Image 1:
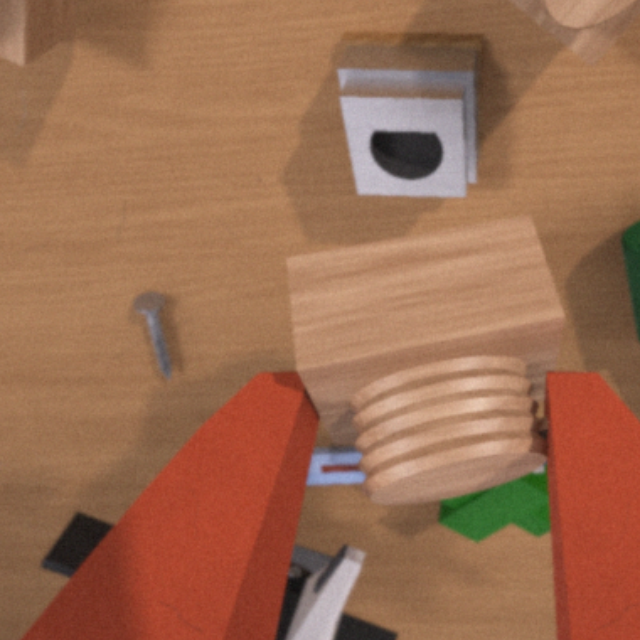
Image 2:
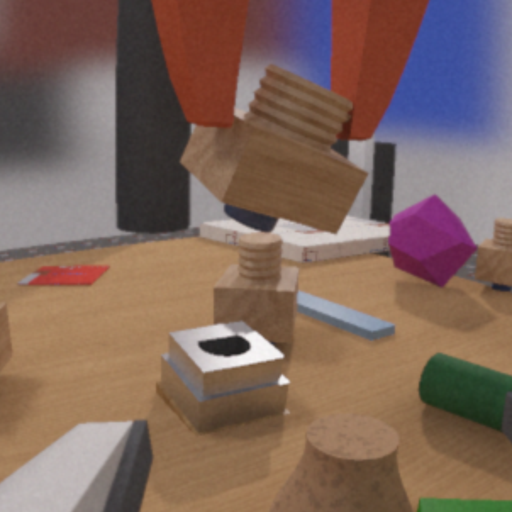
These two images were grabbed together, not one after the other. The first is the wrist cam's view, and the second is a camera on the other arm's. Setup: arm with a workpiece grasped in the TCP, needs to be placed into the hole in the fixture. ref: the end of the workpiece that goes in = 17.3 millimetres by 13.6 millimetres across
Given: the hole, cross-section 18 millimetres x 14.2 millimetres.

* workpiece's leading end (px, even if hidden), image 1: (411, 254)
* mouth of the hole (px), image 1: (406, 150)
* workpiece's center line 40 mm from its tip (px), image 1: (451, 441)
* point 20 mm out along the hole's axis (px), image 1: (394, 202)
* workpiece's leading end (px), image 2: (248, 220)
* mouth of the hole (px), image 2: (224, 344)
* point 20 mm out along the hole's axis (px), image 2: (228, 287)
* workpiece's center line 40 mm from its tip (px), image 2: (303, 102)
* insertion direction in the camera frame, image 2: [-0.08, 0.89, 0.44]
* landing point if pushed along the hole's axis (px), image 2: (238, 336)
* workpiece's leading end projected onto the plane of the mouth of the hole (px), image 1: (433, 138)

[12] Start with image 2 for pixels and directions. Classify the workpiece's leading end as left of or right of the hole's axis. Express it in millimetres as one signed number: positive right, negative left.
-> 4.4

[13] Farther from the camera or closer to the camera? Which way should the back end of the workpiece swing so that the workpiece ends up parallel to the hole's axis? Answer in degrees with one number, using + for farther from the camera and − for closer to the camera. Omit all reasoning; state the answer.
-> 1

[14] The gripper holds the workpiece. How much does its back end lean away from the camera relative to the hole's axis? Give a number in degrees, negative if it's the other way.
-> -1

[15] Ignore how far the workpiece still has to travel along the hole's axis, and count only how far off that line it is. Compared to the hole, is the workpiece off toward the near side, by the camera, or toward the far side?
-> Toward the far side, 6.3 mm.

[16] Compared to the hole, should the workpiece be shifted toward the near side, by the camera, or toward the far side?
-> Toward the near side, 6.3 mm.

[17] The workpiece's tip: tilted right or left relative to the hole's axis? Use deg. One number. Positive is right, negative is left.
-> -19

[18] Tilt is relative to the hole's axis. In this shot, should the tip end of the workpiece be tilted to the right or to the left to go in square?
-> It should be tilted to the right.

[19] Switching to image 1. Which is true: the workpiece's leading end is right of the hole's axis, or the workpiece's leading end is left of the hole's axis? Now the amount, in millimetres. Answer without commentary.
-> right, 5.8 mm

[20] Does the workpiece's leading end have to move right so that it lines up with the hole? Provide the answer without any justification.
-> no
